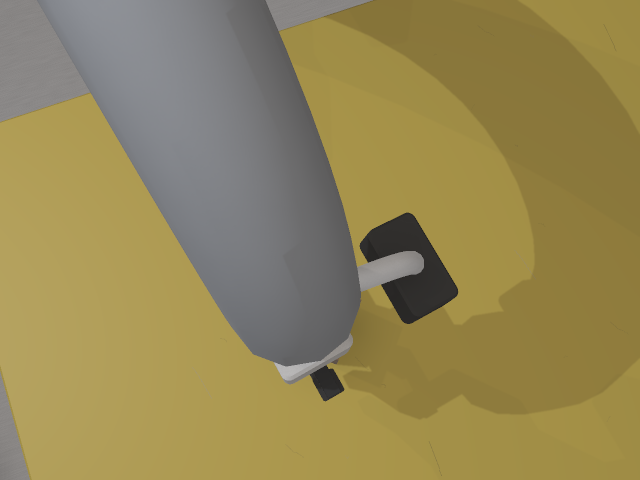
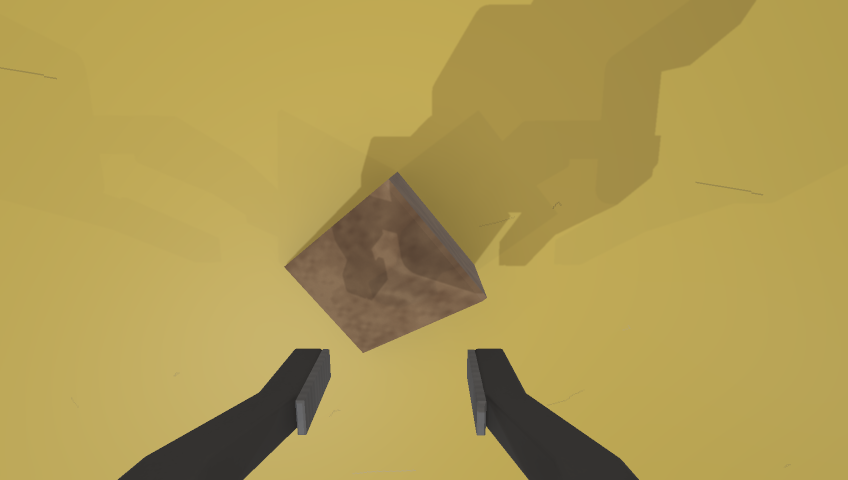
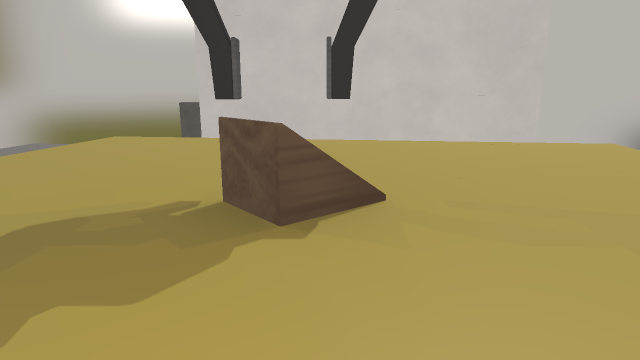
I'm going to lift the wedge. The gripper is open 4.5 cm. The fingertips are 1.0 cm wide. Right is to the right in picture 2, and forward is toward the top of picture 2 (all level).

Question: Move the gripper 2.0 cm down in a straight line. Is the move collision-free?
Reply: Yes.
